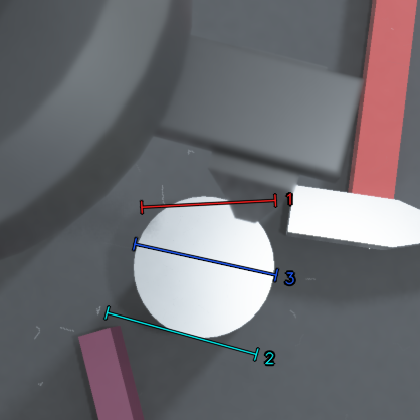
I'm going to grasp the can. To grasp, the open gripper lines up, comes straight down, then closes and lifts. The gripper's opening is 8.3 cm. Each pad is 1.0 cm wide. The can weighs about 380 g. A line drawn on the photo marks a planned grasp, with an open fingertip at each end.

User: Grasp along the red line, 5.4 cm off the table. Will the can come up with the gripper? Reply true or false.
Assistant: false
